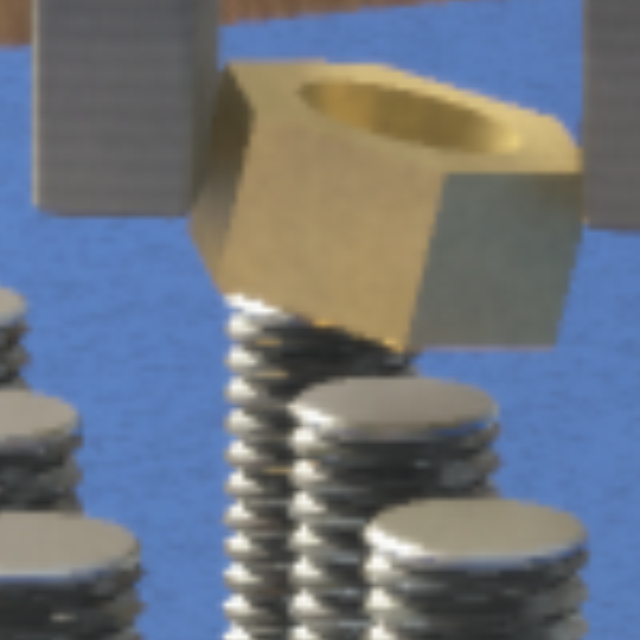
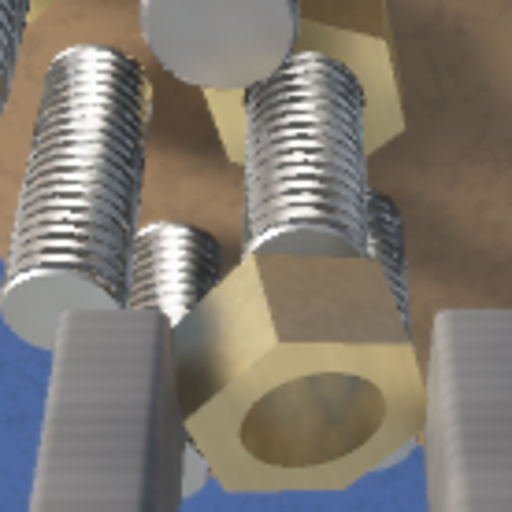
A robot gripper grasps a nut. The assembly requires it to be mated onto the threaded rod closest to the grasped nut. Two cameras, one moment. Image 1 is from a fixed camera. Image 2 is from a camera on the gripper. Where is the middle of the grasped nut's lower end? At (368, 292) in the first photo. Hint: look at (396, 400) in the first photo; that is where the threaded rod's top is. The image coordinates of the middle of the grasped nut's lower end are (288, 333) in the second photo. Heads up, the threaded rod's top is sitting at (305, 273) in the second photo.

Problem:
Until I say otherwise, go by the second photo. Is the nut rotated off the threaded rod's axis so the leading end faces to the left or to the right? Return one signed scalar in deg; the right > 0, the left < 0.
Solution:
-12
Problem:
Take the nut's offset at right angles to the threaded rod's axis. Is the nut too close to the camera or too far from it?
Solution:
Too far
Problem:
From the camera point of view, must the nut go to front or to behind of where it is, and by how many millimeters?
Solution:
To front, 1.2 mm
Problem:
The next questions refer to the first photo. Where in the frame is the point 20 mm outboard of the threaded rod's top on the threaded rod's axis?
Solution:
(400, 46)
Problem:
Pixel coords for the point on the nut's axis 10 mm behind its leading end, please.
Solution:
(408, 119)
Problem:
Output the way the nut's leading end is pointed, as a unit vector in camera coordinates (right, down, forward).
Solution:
[-0.23, 0.95, 0.24]
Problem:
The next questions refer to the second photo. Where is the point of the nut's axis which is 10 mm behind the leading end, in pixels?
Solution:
(313, 420)
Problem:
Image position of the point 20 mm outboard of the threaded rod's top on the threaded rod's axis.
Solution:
(306, 448)
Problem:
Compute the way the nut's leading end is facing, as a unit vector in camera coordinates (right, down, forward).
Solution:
[-0.24, -0.77, 0.59]
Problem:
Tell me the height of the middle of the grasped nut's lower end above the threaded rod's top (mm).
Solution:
6.4
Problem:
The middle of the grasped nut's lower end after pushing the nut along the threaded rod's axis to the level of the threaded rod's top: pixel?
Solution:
(288, 282)
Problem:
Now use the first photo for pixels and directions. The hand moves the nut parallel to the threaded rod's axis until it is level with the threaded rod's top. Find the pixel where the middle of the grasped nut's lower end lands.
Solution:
(367, 404)
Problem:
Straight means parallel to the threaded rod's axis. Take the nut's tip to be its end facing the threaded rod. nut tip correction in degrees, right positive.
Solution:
12
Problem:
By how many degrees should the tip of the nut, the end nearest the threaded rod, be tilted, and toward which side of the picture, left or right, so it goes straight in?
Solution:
12° to the right
